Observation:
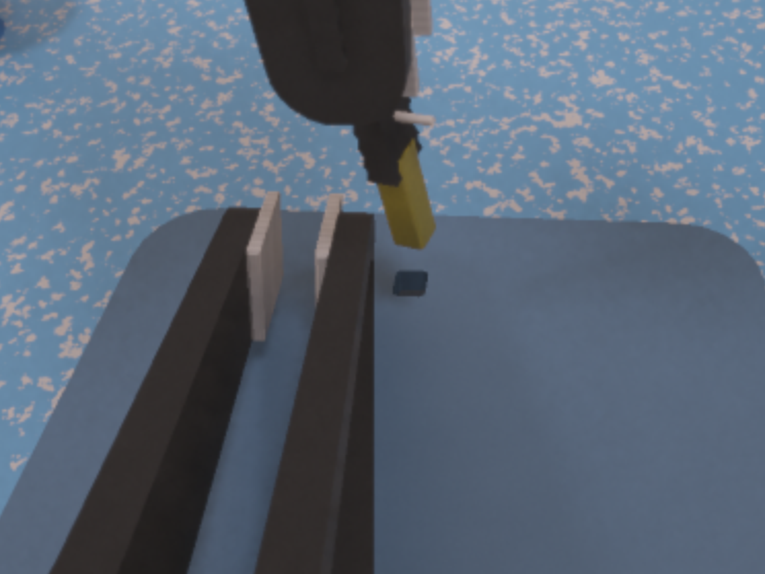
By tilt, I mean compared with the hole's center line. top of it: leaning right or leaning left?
left
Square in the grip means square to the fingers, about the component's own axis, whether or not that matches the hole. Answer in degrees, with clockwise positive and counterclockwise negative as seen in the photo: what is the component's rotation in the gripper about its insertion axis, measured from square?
+17°
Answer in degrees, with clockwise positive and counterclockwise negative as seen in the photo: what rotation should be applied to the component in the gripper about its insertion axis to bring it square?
-17°
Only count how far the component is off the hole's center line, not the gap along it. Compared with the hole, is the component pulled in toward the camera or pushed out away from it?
Pulled in
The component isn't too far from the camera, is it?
No, it isn't.
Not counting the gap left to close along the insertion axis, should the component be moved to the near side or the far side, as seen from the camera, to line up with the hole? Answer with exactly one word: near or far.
far
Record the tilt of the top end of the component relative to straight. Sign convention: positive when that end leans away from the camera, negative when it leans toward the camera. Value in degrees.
2°
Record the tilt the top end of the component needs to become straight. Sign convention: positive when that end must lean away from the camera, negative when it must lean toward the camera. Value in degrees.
-2°
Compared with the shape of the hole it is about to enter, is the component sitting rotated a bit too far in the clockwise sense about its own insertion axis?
Yes
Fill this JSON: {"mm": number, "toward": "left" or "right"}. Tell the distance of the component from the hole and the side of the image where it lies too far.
{"mm": 1.7, "toward": "right"}
